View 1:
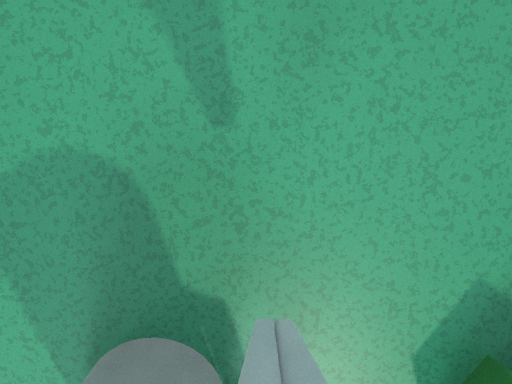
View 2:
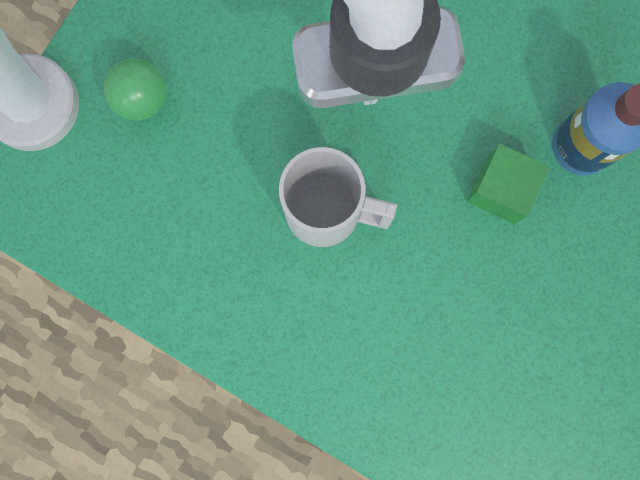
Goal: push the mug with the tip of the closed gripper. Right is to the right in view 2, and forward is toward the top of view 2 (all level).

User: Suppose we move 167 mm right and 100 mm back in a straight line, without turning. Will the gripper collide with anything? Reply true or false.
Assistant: false
